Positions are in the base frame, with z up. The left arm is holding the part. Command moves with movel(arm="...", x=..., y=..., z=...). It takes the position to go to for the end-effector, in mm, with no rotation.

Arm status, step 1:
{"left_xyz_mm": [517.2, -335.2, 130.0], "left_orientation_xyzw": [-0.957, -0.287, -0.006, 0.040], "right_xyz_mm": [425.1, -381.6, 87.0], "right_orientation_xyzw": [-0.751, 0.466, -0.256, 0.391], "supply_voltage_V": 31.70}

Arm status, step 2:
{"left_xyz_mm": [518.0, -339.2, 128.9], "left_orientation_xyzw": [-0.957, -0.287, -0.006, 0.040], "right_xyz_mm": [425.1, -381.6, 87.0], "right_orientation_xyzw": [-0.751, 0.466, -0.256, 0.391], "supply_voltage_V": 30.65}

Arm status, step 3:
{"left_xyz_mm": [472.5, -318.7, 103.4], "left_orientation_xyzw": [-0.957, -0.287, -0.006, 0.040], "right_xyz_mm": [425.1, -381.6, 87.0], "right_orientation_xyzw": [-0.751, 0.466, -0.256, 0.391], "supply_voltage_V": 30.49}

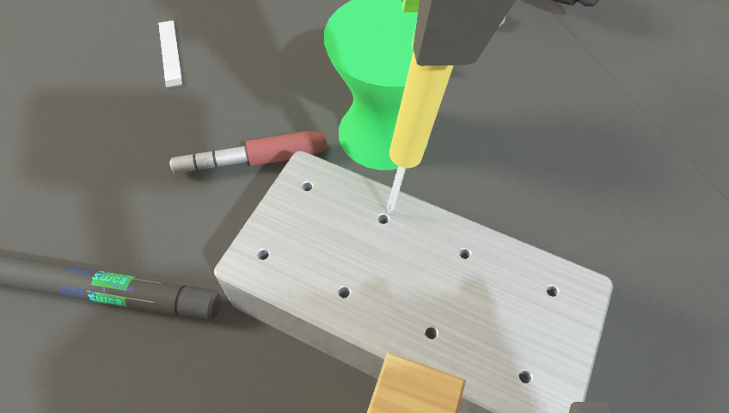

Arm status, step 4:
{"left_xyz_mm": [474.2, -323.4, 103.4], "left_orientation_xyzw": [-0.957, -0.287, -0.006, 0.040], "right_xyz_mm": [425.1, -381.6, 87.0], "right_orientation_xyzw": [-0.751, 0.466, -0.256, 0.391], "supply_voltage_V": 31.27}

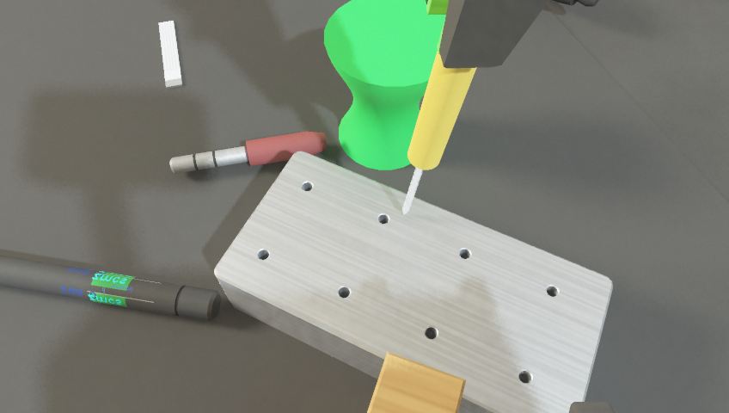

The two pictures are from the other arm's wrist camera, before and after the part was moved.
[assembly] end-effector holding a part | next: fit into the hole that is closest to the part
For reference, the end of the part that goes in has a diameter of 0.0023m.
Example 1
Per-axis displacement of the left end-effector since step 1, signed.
[-43.0, 11.8, -26.6]

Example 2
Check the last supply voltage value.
31.27 V
